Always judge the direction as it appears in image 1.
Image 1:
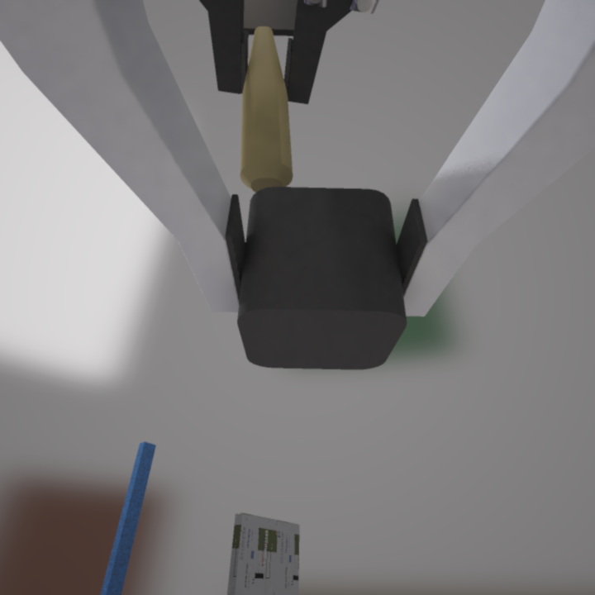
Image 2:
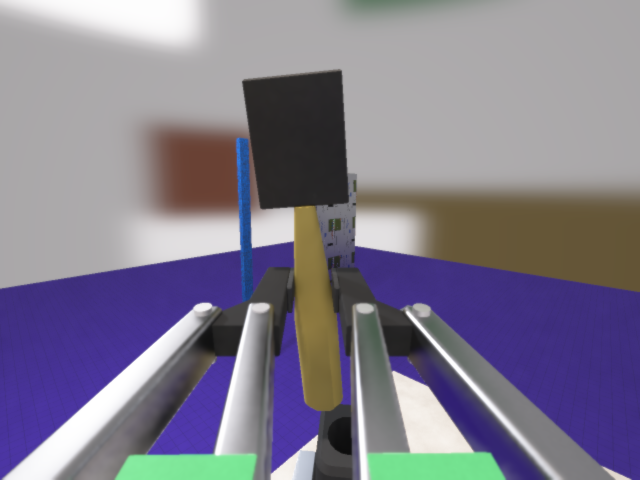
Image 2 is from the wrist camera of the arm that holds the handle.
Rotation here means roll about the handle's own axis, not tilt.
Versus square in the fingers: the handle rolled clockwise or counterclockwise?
Counterclockwise
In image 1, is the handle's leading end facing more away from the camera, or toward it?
Toward
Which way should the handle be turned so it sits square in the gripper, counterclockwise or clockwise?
Clockwise
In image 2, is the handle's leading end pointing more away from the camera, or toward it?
Away
